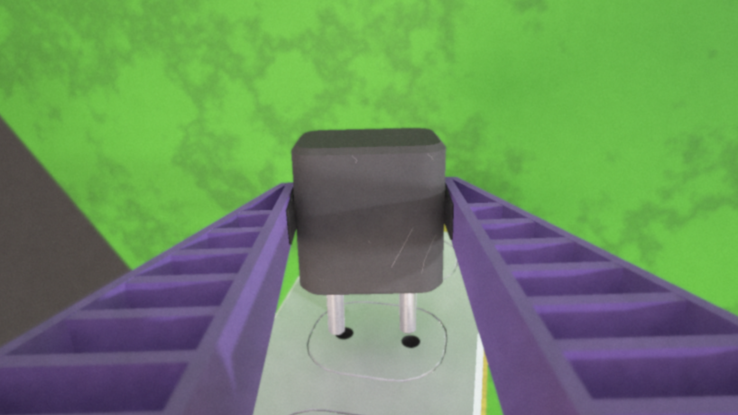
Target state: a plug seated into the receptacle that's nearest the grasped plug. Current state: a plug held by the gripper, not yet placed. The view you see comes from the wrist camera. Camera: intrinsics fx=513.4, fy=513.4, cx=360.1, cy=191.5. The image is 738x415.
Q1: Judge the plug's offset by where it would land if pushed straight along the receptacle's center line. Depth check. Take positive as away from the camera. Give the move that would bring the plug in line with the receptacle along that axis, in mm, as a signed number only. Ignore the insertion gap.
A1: +4.3

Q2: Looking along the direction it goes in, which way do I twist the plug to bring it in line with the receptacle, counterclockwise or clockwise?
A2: Twist it 14° clockwise.

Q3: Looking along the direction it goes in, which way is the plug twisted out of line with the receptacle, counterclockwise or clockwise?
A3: It's twisted 14° counterclockwise out of line.

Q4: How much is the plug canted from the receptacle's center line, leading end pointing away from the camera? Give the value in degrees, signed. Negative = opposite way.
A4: -8

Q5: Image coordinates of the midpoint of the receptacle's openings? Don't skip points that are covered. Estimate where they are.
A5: [377, 337]

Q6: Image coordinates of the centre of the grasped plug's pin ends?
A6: [372, 330]

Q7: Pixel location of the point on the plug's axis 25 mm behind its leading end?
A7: [370, 244]

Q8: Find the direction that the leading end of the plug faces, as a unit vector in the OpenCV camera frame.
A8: [0.03, 0.96, 0.29]

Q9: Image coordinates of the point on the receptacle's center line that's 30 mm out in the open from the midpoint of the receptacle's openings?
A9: [372, 244]

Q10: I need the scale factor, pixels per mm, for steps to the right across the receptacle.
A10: 3.6

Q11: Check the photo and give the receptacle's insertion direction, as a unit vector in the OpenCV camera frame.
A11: [0.05, 0.91, 0.42]

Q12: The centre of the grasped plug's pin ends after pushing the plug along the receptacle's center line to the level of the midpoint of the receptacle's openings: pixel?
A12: [373, 348]

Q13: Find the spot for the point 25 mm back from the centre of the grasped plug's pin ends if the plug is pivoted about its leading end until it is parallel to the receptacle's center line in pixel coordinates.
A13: [367, 250]

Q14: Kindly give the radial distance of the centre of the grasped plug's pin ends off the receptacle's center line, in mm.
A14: 4.5
